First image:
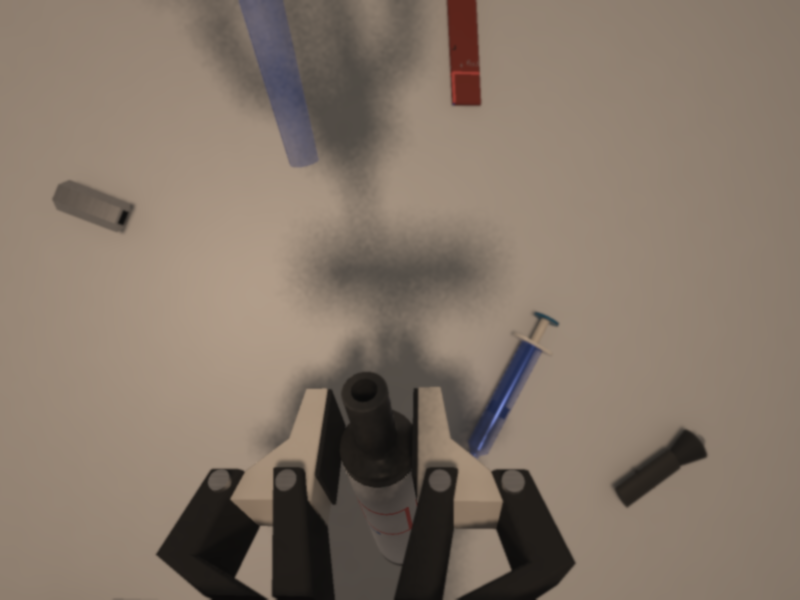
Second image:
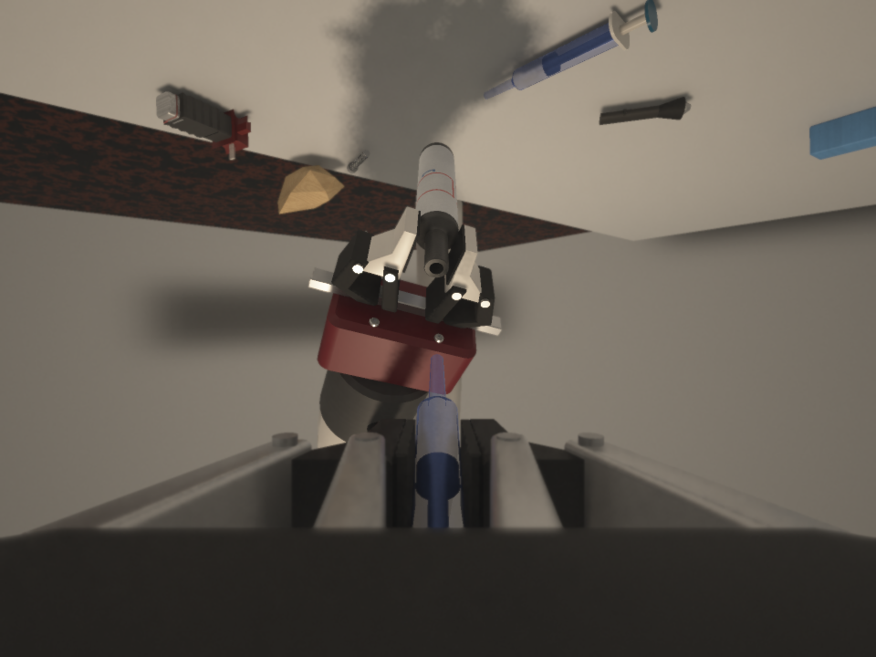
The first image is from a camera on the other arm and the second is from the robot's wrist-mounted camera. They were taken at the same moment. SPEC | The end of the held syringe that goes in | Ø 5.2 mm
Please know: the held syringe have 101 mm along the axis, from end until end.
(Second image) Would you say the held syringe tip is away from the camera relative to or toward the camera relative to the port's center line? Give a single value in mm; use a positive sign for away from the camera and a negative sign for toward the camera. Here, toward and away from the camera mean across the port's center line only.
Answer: -4
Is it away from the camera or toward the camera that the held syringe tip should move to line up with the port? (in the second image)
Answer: Away
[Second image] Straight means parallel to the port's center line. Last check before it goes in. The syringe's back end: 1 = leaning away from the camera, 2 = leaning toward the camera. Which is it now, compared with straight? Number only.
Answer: 2
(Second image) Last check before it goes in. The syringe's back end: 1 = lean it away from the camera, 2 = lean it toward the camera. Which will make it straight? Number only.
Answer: 1
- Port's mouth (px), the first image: [364, 390]
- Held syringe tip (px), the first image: [304, 162]
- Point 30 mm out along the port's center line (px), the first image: [339, 300]
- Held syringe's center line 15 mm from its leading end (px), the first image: [273, 45]
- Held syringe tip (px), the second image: [437, 359]
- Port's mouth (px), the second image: [436, 268]
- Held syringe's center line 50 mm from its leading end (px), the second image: [437, 487]
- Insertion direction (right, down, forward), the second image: [0.00, -0.71, 0.71]
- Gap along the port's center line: 55 mm
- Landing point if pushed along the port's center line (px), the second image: [437, 260]
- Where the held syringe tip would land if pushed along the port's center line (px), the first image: [361, 374]
